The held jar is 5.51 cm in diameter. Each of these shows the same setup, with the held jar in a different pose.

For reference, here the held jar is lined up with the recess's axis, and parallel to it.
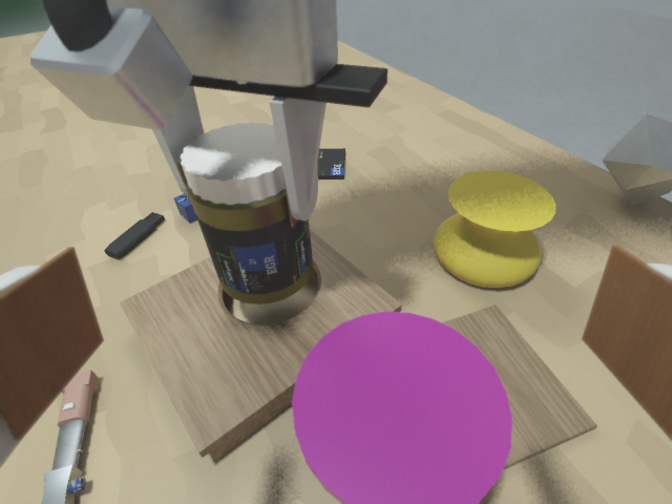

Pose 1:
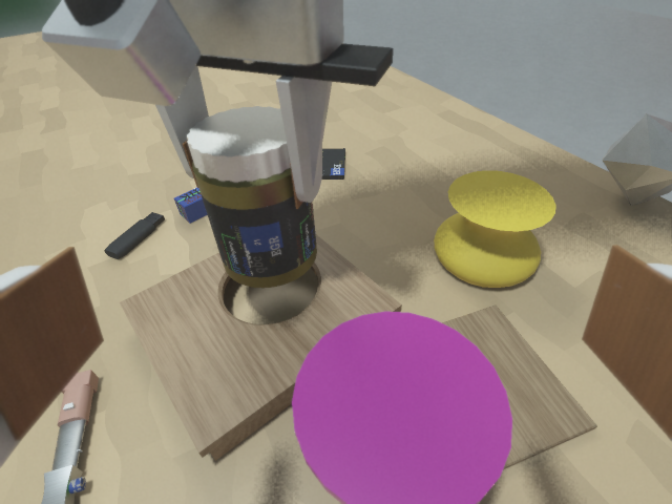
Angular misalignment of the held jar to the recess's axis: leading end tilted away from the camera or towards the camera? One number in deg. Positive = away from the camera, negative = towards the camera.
-2
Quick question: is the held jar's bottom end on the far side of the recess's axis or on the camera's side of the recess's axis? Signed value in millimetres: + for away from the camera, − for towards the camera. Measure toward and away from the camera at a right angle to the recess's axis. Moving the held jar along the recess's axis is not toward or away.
5
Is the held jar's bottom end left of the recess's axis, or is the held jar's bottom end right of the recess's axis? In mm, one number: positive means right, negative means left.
4
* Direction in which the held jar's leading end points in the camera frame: [0.04, 0.74, 0.67]

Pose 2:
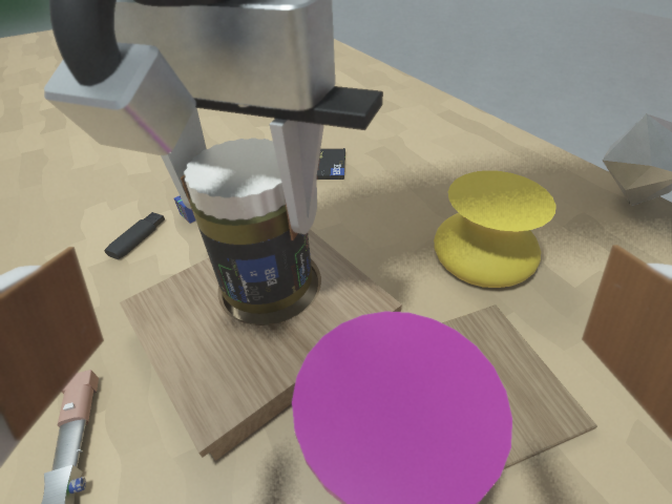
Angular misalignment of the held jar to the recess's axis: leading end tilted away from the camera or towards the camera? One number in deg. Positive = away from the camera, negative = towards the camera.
0
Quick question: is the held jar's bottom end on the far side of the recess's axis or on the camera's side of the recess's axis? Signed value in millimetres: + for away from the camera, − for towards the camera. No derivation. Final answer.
1
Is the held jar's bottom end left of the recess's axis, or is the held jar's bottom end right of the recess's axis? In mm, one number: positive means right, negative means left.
-1
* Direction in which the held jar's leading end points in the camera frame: [0.03, 0.72, 0.69]

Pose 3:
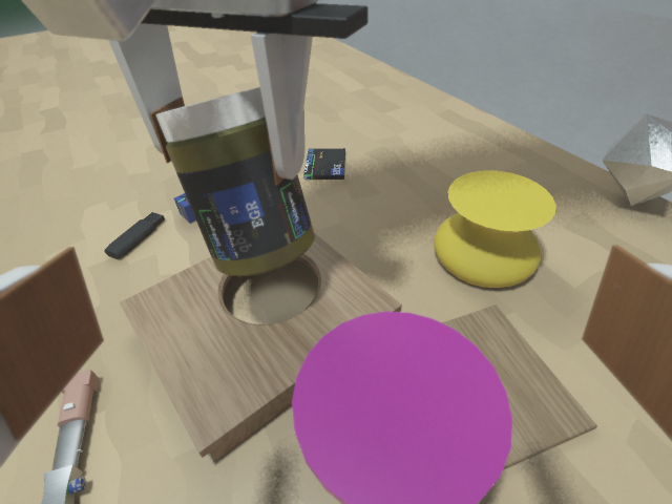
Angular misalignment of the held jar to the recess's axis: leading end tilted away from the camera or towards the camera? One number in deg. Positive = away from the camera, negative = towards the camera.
-20
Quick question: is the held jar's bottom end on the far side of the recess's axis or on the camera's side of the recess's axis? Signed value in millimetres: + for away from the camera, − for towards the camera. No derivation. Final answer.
-8
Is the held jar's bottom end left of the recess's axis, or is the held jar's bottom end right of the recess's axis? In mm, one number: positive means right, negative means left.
2
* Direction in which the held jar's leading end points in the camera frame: [0.23, 0.88, 0.42]

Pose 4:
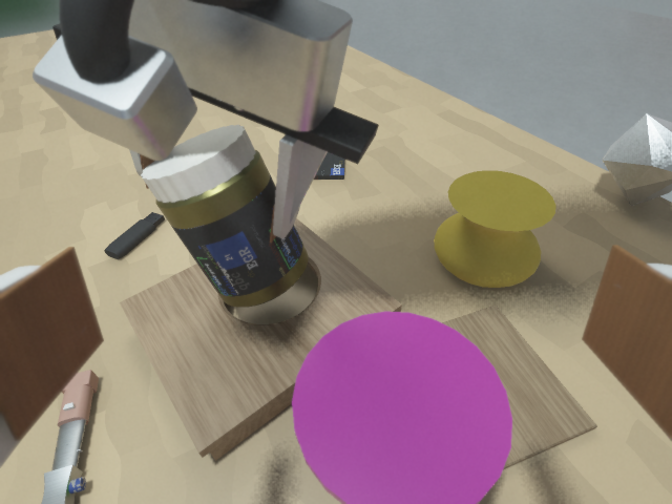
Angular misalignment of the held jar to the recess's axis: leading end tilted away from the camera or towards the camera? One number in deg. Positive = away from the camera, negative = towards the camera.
-12
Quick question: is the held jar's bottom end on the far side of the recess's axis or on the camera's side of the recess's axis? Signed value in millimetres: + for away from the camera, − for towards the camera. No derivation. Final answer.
-5
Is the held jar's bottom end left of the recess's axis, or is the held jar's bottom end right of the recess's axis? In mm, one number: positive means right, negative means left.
-2
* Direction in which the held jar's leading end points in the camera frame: [0.33, 0.77, 0.55]

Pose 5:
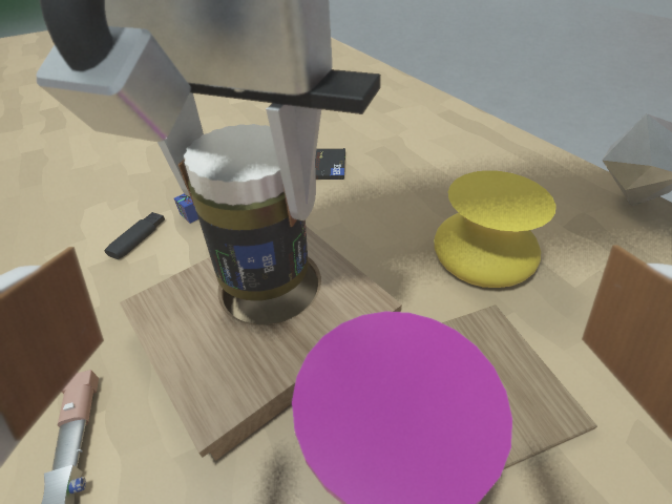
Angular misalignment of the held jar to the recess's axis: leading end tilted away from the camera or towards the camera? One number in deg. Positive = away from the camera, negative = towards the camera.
1
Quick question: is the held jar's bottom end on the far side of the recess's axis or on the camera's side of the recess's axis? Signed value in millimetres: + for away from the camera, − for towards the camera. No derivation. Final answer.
6
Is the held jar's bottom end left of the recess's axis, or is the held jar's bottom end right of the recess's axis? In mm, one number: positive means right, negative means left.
-2
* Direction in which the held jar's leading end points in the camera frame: [-0.01, 0.72, 0.70]

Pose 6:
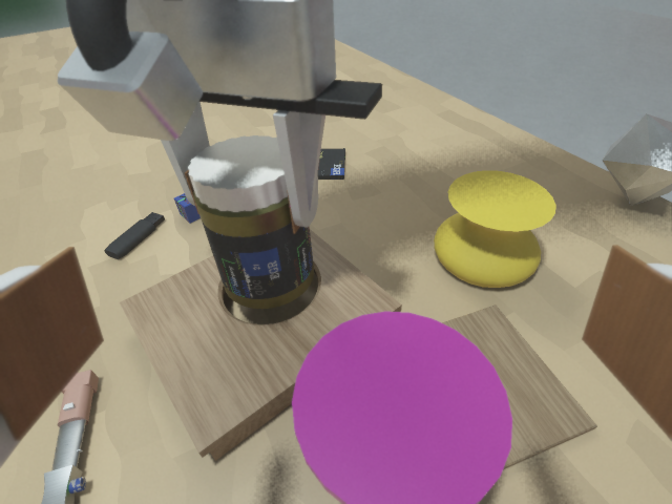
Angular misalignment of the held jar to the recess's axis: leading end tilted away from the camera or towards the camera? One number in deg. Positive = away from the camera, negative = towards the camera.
-2
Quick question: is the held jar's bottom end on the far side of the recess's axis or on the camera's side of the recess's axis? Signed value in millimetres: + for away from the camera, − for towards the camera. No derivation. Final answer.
3
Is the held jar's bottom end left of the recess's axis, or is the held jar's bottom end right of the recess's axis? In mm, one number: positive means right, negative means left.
1
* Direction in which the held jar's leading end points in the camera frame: [0.04, 0.75, 0.66]

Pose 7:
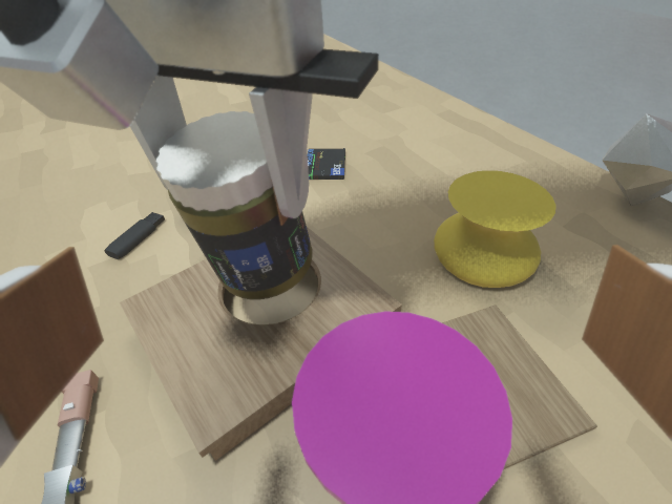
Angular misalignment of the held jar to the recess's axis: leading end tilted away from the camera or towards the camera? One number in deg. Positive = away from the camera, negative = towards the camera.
6
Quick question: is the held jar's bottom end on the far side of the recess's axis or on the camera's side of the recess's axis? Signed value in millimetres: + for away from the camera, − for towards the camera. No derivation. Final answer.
-1
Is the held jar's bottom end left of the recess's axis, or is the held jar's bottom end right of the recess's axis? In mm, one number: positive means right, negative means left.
1
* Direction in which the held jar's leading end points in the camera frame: [0.12, 0.62, 0.78]
